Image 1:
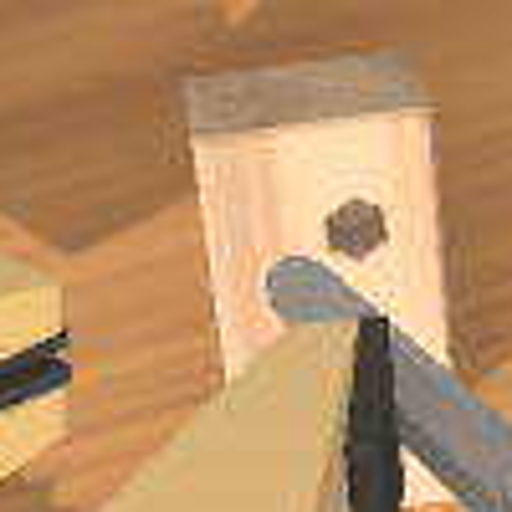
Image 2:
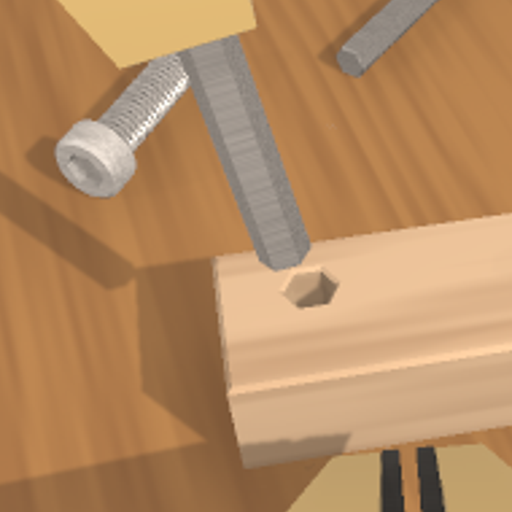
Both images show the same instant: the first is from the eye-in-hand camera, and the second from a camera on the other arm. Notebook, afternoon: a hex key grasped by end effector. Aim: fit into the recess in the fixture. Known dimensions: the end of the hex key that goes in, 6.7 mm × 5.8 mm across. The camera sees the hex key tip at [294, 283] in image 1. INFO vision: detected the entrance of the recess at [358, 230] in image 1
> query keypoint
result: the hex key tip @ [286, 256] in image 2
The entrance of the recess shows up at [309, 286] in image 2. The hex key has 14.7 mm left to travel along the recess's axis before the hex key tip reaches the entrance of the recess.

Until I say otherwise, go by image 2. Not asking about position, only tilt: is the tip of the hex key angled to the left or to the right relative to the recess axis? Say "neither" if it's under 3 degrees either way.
Right
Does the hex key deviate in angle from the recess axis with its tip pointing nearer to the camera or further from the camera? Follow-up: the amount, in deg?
Nearer, 11 degrees
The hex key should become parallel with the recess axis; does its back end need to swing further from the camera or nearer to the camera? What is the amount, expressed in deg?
Nearer, 11 degrees
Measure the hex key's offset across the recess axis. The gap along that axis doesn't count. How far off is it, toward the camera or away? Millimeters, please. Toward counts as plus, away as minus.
+8.3 mm
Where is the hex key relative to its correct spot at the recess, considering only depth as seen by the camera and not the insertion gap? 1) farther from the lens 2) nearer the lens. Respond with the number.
2
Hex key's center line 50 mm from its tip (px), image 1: [492, 468]
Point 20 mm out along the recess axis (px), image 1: [388, 321]
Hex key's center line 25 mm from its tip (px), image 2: [219, 74]
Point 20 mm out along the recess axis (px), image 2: [296, 176]
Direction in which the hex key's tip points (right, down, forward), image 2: [0.23, 0.72, 0.66]
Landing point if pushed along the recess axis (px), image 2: [297, 334]
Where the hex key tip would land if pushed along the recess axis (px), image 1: [279, 218]
